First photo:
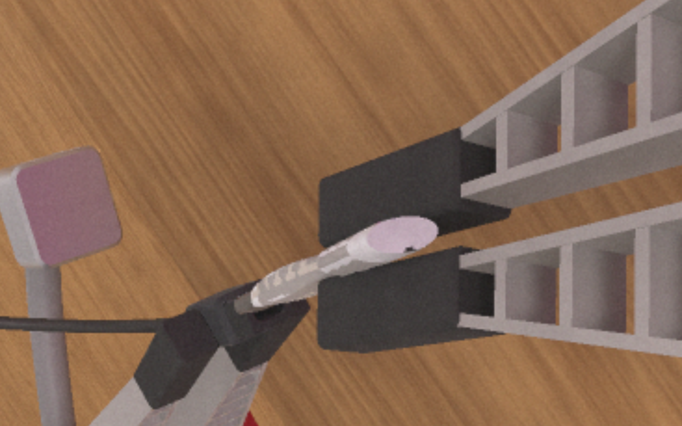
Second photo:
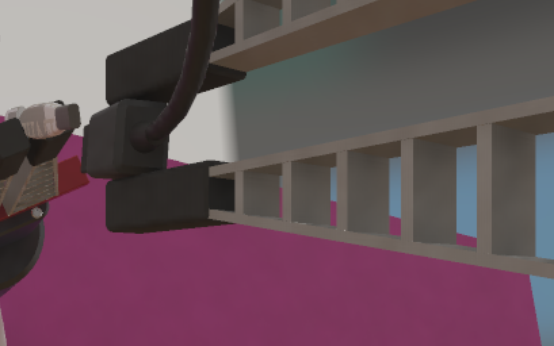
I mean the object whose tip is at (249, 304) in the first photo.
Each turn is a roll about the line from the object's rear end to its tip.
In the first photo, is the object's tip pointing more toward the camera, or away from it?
away
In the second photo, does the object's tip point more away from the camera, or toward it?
toward
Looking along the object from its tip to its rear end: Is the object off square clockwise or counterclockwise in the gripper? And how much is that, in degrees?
clockwise, 12°
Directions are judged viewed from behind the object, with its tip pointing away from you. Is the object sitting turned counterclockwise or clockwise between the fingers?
counterclockwise
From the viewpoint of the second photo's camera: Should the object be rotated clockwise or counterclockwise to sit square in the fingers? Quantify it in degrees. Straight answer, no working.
counterclockwise, 12°
